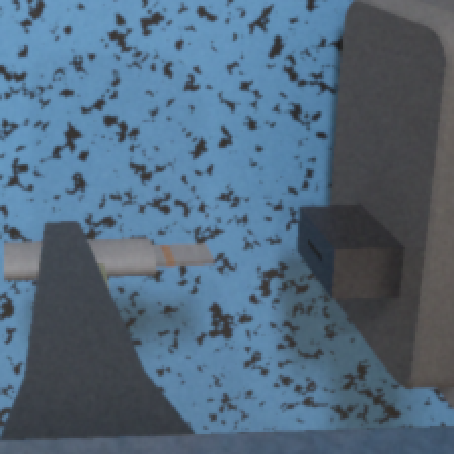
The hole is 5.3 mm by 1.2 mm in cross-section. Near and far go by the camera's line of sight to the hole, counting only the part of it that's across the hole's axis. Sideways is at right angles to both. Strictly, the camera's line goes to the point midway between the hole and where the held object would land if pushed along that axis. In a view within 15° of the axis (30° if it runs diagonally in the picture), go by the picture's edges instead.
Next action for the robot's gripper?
It's lined up and straight, so slide it straight in.
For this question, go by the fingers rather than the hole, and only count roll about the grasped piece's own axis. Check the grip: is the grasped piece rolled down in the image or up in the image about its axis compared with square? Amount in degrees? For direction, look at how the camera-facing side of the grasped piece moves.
Hard to tell from this view: probably between 10.0° up and 22.0° down. I'd look again from closer, or from another side.
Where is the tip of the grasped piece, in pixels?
(210, 253)
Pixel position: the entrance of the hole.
(314, 250)
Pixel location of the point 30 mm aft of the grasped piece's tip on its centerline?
(45, 259)
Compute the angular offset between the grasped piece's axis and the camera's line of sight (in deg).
75.2°
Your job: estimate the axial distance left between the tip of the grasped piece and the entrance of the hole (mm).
19.0 mm
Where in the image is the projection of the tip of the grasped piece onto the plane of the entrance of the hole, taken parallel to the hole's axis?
(314, 250)
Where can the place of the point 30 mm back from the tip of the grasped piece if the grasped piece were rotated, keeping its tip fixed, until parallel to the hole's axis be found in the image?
(45, 259)
